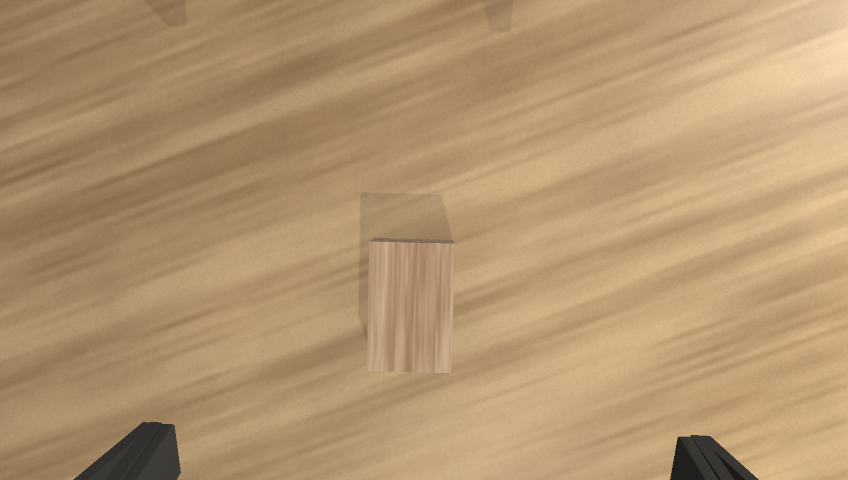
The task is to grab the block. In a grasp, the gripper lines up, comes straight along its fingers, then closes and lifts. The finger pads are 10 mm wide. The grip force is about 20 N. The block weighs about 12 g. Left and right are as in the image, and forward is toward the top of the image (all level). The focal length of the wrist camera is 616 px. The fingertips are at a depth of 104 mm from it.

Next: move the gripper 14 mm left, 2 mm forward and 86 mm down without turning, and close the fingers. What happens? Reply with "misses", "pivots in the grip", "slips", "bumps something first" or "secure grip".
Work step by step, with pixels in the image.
Open fingertips: (247, 327) and (517, 333)
Their height above the table: 23 mm
Way in: clear.
Between the pads: nothing. They close 4 mm short of it.
Answer: misses

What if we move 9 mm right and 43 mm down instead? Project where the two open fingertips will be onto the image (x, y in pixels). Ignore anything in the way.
(288, 375) and (637, 383)
